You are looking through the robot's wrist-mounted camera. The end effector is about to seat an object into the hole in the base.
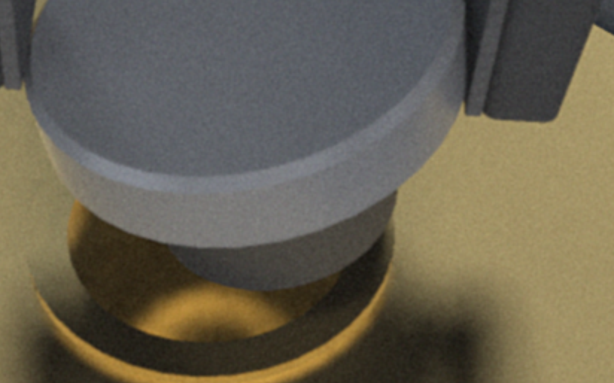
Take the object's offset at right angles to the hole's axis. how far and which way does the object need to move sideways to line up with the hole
7.0 mm left
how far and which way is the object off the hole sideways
7.0 mm right
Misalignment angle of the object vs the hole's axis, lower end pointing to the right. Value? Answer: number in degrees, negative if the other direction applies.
9
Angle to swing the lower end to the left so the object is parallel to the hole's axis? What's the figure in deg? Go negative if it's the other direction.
9
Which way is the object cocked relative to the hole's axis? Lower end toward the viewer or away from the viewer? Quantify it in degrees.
toward, 1 deg
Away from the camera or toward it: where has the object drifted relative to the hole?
Away from it
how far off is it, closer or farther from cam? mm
farther, 2.1 mm
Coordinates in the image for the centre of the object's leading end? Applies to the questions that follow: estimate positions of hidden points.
(277, 196)
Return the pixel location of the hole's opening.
(209, 227)
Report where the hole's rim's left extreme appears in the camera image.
(67, 231)
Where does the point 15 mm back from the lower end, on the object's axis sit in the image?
(252, 89)
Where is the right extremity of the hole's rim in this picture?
(352, 223)
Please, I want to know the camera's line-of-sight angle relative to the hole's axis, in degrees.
41 deg
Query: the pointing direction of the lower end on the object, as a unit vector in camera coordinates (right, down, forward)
[0.19, 0.56, 0.81]
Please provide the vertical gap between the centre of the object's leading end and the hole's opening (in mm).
2.1 mm
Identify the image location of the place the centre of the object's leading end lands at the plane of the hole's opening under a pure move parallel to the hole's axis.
(277, 210)
